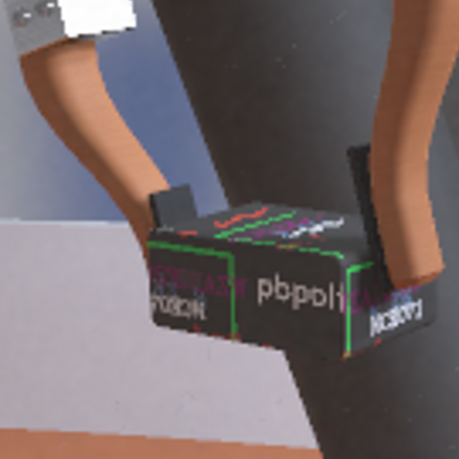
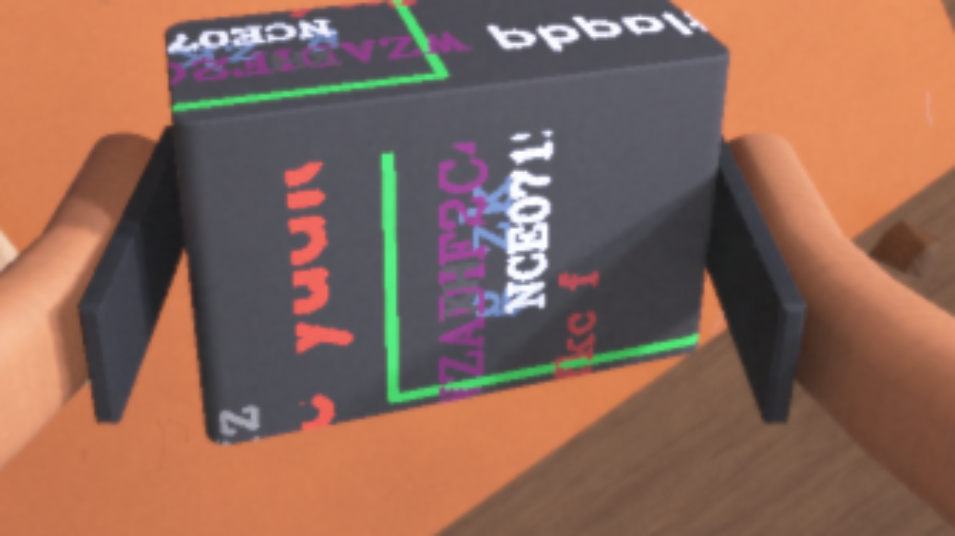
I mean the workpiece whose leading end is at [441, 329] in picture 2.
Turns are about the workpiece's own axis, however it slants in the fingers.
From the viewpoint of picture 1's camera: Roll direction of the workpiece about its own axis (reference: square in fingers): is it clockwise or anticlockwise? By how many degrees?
Clockwise, 15°
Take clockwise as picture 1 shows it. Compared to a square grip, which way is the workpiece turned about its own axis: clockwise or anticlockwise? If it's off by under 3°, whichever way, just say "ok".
Clockwise
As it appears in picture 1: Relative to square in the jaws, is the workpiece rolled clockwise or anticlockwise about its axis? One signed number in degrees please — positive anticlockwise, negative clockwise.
-15
